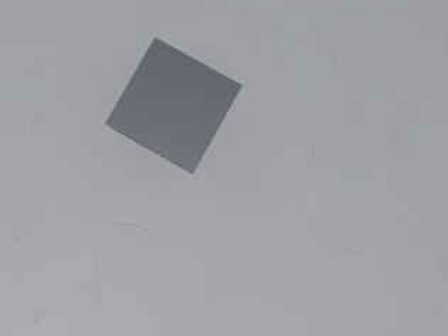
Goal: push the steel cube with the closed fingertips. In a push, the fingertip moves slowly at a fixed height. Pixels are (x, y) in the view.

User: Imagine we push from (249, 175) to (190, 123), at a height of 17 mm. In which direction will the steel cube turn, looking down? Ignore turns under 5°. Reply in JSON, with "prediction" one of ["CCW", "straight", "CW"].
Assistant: {"prediction": "straight"}
